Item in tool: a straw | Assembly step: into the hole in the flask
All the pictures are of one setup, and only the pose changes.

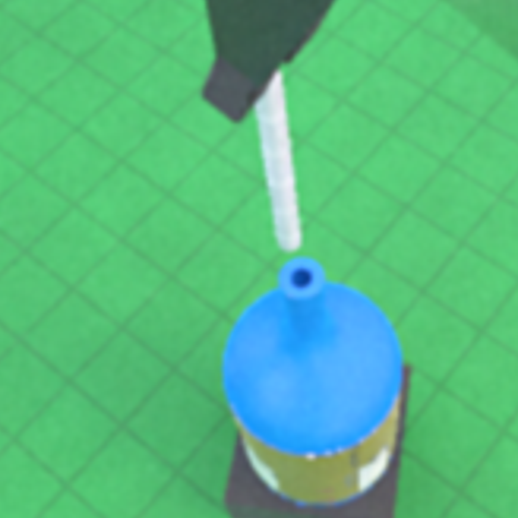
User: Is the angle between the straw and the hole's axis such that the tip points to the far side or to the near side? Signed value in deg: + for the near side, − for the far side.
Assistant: 0
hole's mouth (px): (301, 278)
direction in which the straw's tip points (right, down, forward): [0.02, 0.50, 0.87]
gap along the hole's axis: 26.7 mm

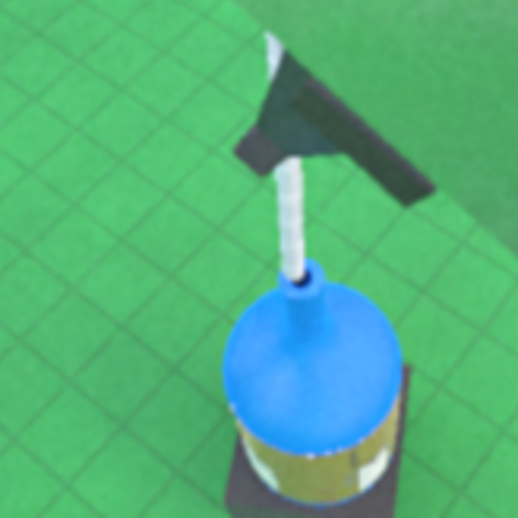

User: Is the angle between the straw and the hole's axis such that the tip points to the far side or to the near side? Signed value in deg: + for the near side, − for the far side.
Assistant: 0
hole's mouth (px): (301, 278)
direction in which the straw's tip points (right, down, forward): [-0.03, 0.50, 0.87]
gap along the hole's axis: 3.1 mm

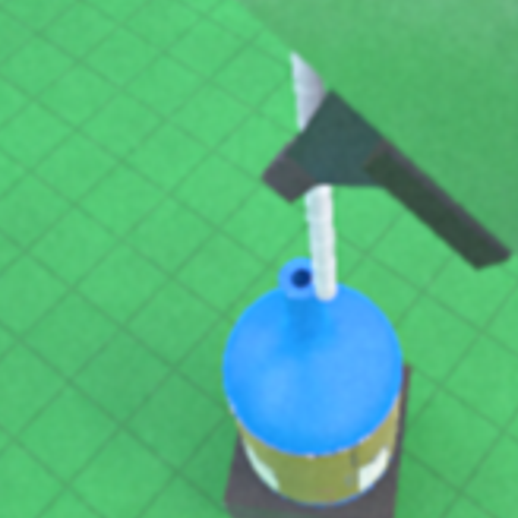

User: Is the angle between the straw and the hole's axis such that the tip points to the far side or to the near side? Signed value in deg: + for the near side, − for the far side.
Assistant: 0
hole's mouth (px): (301, 278)
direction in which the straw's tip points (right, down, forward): [0.02, 0.50, 0.87]
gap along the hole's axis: 1.0 mm

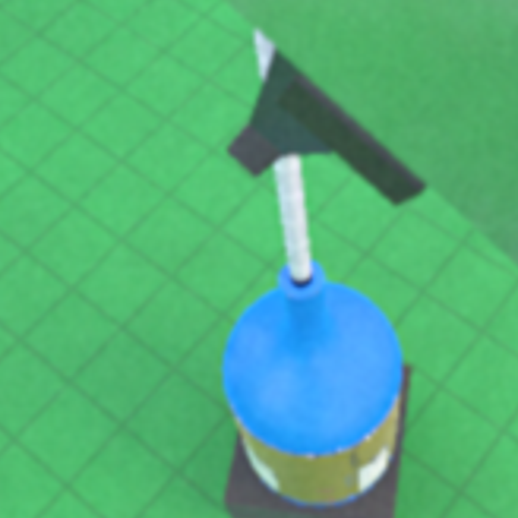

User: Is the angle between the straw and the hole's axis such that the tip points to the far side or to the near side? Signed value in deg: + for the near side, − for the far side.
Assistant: 0
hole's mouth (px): (301, 278)
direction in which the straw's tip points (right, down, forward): [0.02, 0.50, 0.87]
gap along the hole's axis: 4.4 mm
